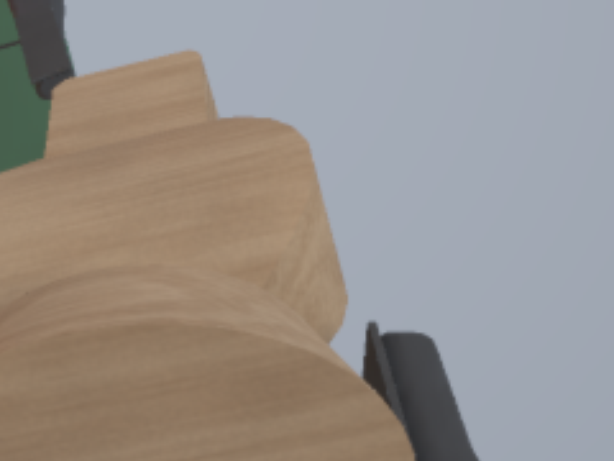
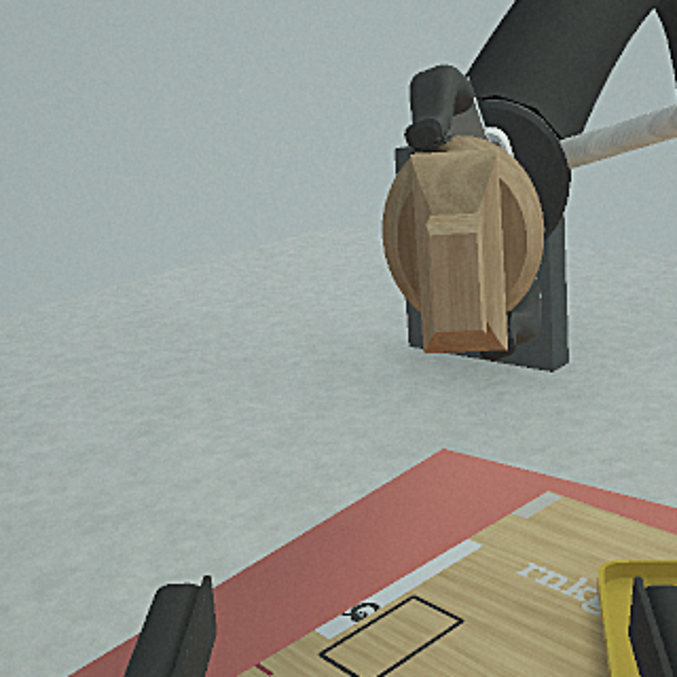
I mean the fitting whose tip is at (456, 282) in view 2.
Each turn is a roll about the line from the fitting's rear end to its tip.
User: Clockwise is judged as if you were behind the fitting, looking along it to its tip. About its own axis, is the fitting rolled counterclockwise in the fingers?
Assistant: Yes
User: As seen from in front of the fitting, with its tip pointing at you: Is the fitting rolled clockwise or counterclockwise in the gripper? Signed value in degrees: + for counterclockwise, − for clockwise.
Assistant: -16
